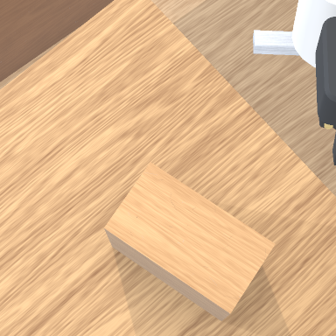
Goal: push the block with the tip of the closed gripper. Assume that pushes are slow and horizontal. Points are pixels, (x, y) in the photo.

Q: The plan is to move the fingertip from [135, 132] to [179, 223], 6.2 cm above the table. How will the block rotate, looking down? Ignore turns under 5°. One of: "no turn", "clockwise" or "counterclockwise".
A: no turn

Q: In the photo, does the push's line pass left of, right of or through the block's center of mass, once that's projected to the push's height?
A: Through it

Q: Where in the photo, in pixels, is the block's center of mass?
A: [187, 245]

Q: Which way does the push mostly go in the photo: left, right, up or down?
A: down
